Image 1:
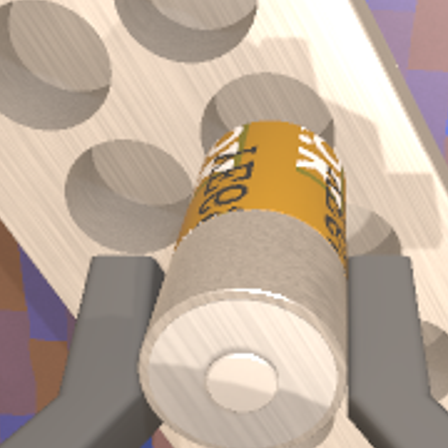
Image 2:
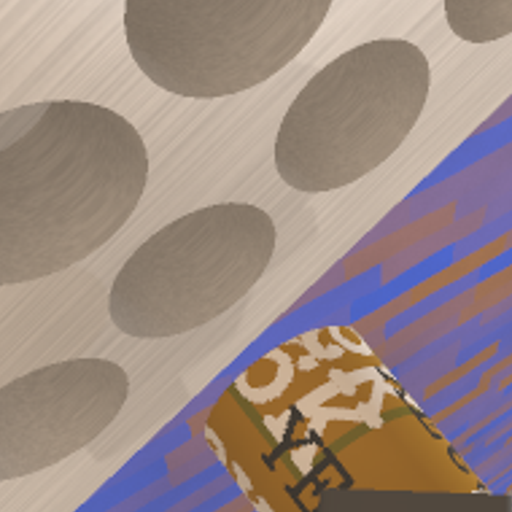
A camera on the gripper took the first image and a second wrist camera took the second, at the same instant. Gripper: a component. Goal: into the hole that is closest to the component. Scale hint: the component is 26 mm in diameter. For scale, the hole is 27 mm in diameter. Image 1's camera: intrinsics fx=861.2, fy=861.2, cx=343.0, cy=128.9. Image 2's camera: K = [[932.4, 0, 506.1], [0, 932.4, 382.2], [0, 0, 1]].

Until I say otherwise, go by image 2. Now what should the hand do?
Move the component 3 mm toward the camera. Then slide it straight in.
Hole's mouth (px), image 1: (267, 135)
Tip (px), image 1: (272, 186)
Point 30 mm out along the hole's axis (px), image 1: (253, 210)
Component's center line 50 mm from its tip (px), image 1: (242, 377)
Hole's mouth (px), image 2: (196, 273)
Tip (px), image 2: (284, 388)
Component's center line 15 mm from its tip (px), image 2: (346, 466)
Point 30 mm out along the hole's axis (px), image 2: (315, 423)
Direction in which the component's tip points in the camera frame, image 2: [-0.64, -0.72, 0.27]
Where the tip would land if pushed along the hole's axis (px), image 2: (201, 282)
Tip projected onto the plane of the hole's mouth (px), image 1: (281, 134)
